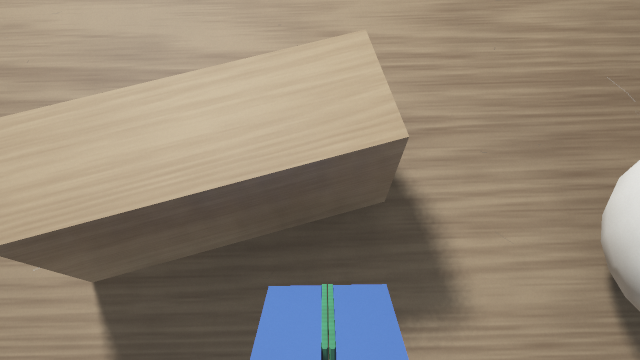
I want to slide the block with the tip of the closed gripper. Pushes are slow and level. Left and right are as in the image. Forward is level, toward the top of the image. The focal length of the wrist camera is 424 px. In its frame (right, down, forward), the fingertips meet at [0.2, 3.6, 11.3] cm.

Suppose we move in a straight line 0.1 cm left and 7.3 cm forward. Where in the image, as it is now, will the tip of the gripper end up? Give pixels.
[323, 84]

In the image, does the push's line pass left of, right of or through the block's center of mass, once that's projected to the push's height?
Right of it

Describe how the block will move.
It slides, and turns counterclockwise by about 35° (seen from above).

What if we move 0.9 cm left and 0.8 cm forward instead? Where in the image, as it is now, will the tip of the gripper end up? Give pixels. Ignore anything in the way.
[294, 284]

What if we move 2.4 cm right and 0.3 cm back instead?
[419, 325]

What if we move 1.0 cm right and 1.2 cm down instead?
[360, 318]

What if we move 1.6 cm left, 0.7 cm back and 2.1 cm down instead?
[276, 345]

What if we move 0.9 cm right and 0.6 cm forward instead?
[361, 292]
